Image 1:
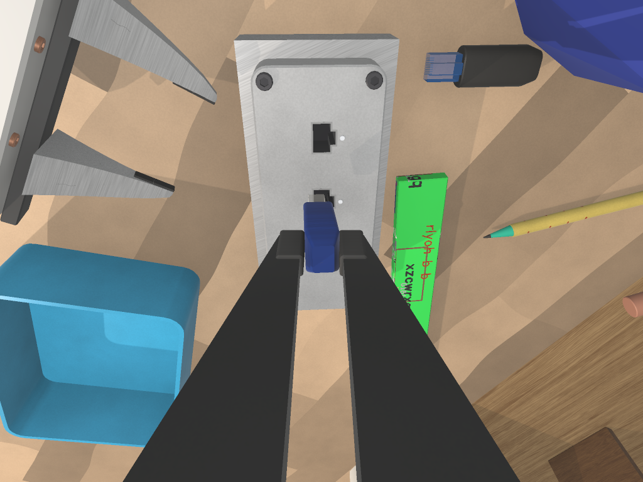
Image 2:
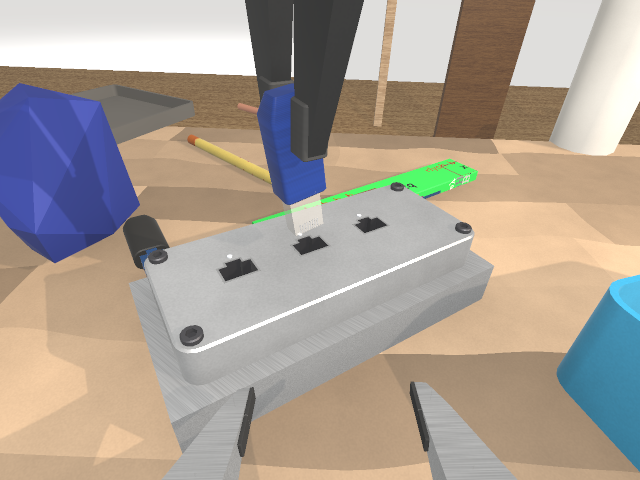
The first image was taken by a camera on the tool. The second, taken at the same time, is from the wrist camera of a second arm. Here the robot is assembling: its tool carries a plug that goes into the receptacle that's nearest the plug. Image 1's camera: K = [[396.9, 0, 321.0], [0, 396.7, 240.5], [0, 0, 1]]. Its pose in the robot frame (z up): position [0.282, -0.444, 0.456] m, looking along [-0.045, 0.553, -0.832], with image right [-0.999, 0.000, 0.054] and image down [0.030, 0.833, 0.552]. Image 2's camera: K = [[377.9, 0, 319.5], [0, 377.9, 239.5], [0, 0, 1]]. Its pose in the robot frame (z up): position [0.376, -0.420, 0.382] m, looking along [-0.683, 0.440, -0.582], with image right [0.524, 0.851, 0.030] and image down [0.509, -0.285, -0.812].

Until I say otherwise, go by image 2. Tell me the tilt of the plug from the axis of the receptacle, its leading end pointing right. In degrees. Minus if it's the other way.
8

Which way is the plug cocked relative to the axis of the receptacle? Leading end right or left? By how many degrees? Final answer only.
right, 8°

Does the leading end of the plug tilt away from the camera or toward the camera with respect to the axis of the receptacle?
away

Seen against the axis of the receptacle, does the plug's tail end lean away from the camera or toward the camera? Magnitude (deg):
toward, 4°

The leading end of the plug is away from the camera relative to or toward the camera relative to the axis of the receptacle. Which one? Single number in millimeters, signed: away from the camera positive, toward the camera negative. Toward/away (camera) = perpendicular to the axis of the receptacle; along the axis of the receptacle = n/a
-5

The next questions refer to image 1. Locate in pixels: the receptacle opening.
[321, 201]

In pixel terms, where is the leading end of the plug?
[316, 207]

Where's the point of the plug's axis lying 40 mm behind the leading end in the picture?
[321, 247]

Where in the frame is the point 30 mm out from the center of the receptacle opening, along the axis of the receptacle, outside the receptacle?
[325, 237]

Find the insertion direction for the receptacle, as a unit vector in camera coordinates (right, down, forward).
[-0.05, -0.55, 0.83]

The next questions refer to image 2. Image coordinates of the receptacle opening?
[310, 245]

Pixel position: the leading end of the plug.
[305, 225]

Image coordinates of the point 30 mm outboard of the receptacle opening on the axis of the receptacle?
[311, 176]

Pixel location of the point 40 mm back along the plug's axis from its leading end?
[288, 120]

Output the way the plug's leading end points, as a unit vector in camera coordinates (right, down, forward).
[0.10, 0.76, 0.64]

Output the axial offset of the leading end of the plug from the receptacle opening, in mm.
12 mm

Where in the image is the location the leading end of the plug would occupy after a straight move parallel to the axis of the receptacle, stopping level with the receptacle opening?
[305, 252]

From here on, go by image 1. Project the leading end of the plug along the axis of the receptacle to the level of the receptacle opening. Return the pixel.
[315, 194]
